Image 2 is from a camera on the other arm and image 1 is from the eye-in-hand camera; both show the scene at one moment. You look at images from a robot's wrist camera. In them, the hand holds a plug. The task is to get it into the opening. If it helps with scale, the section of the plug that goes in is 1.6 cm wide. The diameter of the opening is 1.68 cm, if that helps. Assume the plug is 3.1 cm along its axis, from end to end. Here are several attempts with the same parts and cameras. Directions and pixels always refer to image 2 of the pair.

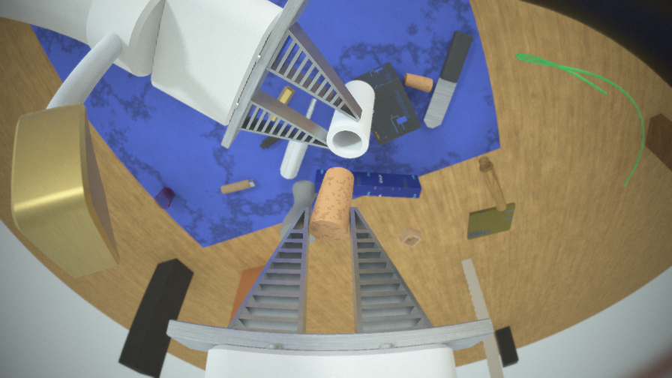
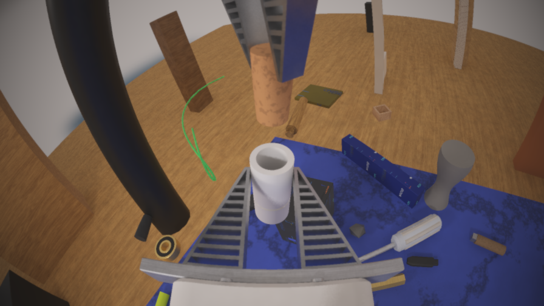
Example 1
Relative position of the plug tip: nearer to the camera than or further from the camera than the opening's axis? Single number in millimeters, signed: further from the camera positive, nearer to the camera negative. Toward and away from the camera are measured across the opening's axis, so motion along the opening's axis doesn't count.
0.1

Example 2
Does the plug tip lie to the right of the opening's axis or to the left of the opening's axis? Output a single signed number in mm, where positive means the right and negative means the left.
0.2

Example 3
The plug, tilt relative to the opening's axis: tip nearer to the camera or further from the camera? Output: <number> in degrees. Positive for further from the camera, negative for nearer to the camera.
0

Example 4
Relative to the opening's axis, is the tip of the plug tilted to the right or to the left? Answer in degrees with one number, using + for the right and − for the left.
0

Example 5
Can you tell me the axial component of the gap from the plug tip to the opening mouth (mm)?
26.3

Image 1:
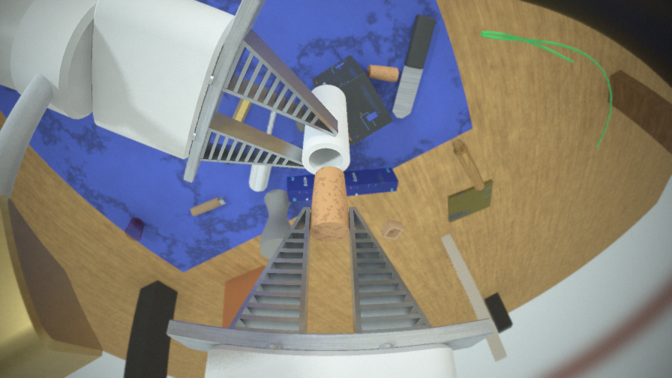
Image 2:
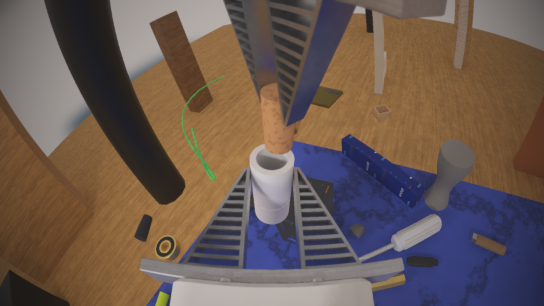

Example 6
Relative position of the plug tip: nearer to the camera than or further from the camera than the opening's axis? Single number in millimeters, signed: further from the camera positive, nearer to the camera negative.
4.2

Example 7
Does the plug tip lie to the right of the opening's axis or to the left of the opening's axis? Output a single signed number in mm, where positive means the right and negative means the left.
3.3

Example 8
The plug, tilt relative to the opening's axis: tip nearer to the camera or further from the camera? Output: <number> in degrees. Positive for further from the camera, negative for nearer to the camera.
0

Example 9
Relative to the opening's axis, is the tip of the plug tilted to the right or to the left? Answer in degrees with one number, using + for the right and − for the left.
0

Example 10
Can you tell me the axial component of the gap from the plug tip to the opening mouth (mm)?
5.5
